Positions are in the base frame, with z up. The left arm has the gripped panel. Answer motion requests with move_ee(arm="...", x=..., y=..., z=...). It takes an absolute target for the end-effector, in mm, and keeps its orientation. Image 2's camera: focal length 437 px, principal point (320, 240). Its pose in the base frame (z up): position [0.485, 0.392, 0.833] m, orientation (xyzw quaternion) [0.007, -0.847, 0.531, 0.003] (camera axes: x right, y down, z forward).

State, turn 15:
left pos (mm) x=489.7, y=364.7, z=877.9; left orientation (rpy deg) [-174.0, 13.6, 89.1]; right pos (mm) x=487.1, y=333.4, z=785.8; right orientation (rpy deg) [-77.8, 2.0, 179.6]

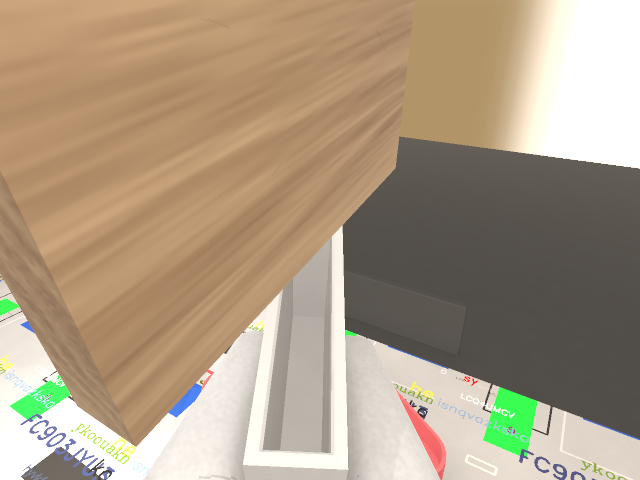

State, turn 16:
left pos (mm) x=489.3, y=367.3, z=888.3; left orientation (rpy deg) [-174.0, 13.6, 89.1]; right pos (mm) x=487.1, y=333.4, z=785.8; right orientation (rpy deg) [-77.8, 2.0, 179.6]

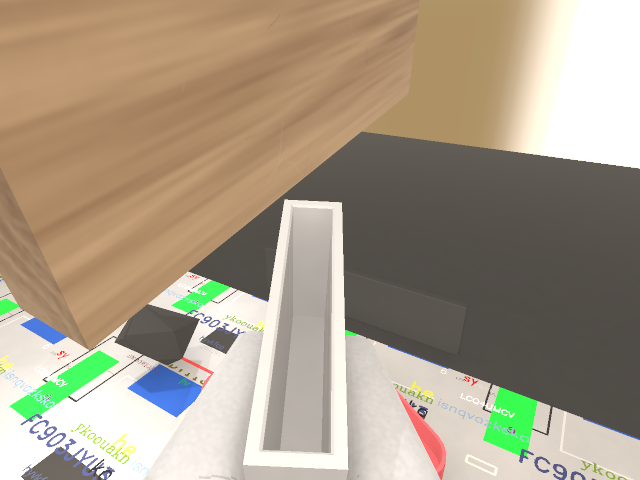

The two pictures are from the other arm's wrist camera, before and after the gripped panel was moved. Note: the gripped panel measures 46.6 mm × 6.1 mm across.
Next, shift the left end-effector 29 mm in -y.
move_ee(arm="left", x=489.3, y=338.3, z=888.3)
